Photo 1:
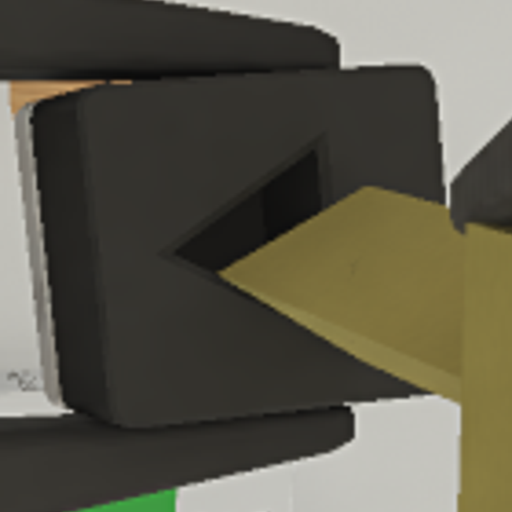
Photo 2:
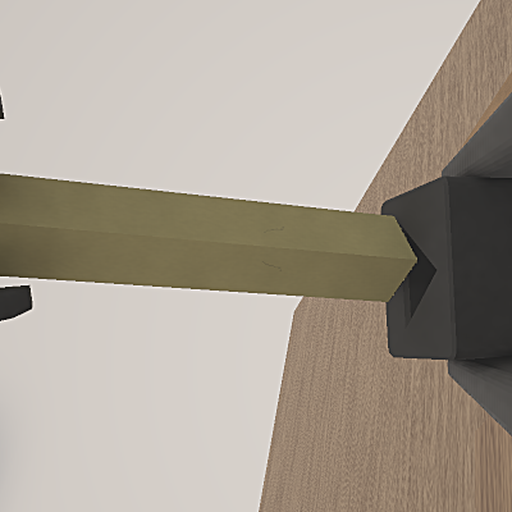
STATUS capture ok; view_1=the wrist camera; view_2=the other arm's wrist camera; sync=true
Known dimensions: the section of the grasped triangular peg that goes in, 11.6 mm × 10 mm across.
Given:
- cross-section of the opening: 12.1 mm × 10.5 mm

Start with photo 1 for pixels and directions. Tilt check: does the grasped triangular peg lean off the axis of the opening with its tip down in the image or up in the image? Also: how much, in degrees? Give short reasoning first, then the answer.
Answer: Tip at x=314, y=273
30 mm back along its center line: x=470, y=332
If it were straight, that would be at x=470, y=278
The difference has a component of 53.7 px down in the image
At about 18.18 px/mm, that's 53.7 / 18.18 = 3.0 mm
Its rear end leans asin(3.0 / 30) = 6° that way, so its tip points up in the image
So: Up, 6°
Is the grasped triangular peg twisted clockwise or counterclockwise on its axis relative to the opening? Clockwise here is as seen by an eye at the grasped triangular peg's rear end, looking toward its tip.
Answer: Clockwise
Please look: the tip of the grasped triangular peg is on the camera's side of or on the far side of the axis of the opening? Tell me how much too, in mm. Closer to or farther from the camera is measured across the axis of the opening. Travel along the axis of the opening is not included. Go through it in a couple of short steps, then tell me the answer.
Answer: Photo 1: tip at x=314, y=273, opening at x=277, y=243
Photo 2: tip at x=402, y=259, opening at x=413, y=274
Let g be the gap along the axis, d the offset away from photo 1's camera, and s the offset downward in photo 1
s ≈ 1.9 mm
In photo 1 it looks 2.4 mm out along the axis: 0.27 g + 0.96 d - 0.02 s = 2.4
In photo 2 it looks 1.4 mm out along the axis: 0.94 g + 0.35 d - 0.02 s = 1.4
Solving: g = 0.7 mm, d = 2.4 mm
So: Far side, 2.4 mm
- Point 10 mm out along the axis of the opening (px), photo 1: x=321, y=243
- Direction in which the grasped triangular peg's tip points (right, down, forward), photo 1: [-0.37, -0.22, 0.90]
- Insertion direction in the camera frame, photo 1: [-0.37, -0.13, 0.92]
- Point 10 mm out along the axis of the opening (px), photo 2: x=338, y=276
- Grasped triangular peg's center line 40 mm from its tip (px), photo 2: x=71, y=230
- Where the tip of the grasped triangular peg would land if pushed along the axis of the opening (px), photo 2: x=406, y=259
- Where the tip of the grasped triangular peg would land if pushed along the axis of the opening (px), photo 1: x=311, y=273
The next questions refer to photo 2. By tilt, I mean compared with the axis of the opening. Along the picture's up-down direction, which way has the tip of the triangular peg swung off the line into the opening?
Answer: Downward
